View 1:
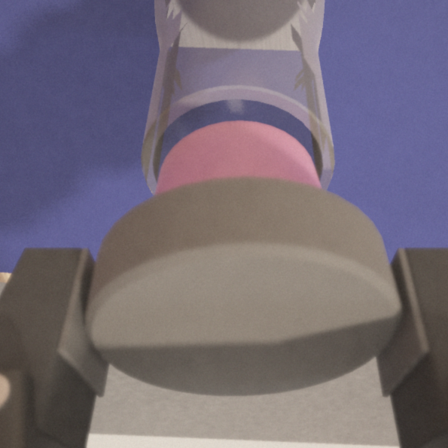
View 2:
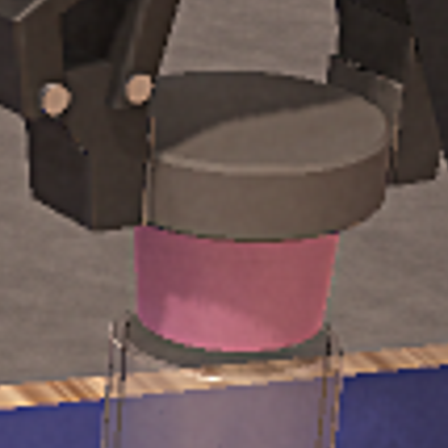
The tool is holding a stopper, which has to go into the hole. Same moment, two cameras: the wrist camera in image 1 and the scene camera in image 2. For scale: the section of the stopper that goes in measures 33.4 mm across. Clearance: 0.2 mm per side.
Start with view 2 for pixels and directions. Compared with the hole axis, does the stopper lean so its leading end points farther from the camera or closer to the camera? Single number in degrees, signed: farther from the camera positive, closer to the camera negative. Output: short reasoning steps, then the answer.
Leading end at [229, 314]
30 mm back along its center line: [242, 140]
If it were straight, that would be at [245, 138]
The difference has a component of 2.4 px closer to the camera
At about 1.89 px/mm, that's 2.4 / 1.89 = 1.3 mm
Its back end leans asin(1.3 / 30) = 2° that way, so its leading end points farther from the camera
So: 2
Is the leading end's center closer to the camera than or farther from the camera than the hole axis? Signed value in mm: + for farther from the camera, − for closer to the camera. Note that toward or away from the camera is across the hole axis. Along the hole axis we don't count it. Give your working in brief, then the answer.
View 2: leading end at [229, 314], hole at [227, 336]
View 1: leading end at [237, 188], hole at [238, 174]
Let g be the gap along the axis, d the offset away from view 2's camera, and s the offset to the right in view 2
s ≈ 0.1 mm
In view 2 it looks 3.6 mm out along the axis: 0.94 g + 0.35 d = 3.6
In view 1 it looks 0.0 mm across the axis (right is positive): -0.58 d - 0.81 s = 0.0
Solving: g = 3.9 mm, d = -0.1 mm
So: -0.1
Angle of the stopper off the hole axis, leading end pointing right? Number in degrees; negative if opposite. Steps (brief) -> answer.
Leading end at [229, 314]
30 mm back along its center line: [242, 140]
If it were straight, that would be at [245, 138]
The difference has a component of 2.7 px left
At about 6.29 px/mm, that's 2.7 / 6.29 = 0.4 mm
Its back end leans asin(0.4 / 30) = 1° that way, so its leading end points right
So: 1
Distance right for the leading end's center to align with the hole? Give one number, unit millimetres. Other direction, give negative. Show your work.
Leading end at [229, 314], hole at [227, 336]
Gap along the axis ≈ 3.9 mm
Pushed straight in, it lands at [227, 337]
Its miss has a component of 0.5 px right
Scale that way ≈ 6.13 px/mm
Offset = 0.5 / 6.13 = 0.1 mm
So: -0.1
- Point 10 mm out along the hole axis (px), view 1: [237, 212]
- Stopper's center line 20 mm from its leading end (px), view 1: [241, 271]
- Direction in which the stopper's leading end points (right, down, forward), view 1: [-0.04, -0.83, 0.55]
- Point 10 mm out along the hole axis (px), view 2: [232, 279]
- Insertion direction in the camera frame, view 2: [-0.04, 0.90, 0.43]
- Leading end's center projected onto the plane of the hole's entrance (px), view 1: [238, 174]
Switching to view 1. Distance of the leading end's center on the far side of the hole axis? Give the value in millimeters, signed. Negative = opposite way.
-0.1
